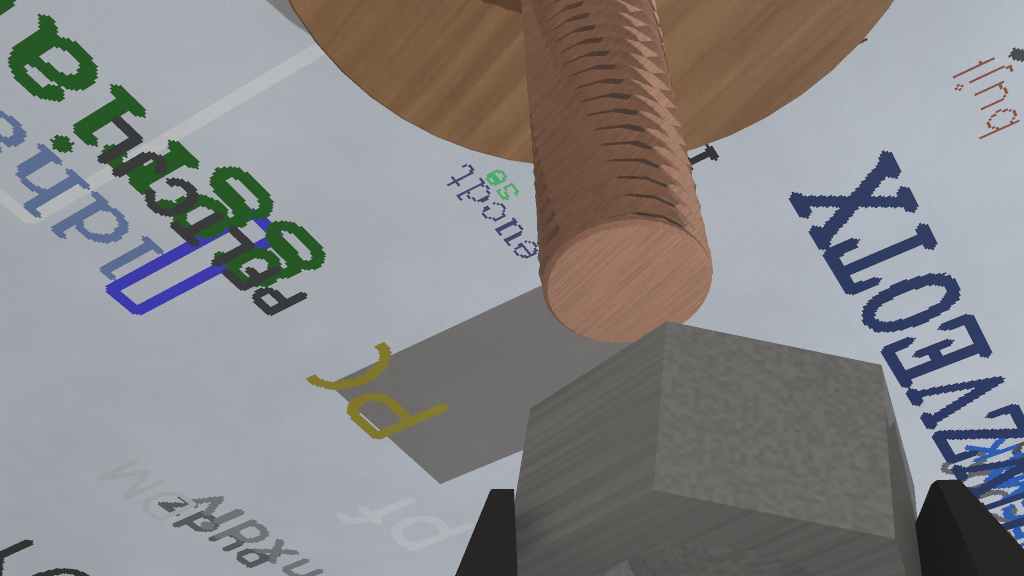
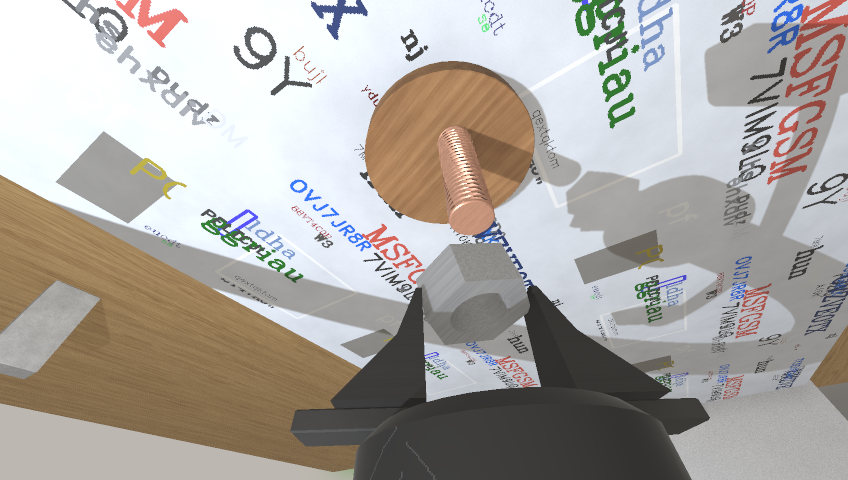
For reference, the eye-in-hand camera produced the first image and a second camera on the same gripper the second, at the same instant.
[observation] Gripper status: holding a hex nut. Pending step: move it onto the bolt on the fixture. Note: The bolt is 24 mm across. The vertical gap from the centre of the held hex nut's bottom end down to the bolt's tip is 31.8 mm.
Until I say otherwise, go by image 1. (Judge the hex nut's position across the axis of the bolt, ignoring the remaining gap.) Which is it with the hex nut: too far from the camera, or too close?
Too close to the camera, 3.8 mm.
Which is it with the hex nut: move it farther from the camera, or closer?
Move it farther from the camera, 3.8 mm.
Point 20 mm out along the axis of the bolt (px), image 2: (478, 248)
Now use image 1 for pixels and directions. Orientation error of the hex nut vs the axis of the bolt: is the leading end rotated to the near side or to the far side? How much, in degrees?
Near side, 2°
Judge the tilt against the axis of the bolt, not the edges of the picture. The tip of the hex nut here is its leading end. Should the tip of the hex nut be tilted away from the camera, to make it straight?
Yes
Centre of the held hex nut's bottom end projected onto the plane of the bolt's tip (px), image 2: (456, 227)
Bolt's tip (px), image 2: (472, 219)
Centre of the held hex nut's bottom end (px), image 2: (464, 276)
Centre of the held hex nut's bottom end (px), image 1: (722, 445)
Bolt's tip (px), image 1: (627, 287)
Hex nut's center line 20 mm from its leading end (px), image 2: (480, 313)
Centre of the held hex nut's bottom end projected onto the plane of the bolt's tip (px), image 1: (685, 256)
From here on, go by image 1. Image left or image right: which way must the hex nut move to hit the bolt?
Image left
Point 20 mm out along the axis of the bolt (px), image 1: (643, 399)
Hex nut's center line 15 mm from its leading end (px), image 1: (718, 562)
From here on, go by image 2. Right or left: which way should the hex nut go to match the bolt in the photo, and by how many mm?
Right, 8.4 mm
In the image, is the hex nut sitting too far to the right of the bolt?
No
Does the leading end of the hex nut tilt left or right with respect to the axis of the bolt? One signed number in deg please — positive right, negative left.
-11
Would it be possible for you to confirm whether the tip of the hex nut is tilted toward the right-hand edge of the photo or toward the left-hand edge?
It is tilted toward the left-hand edge.
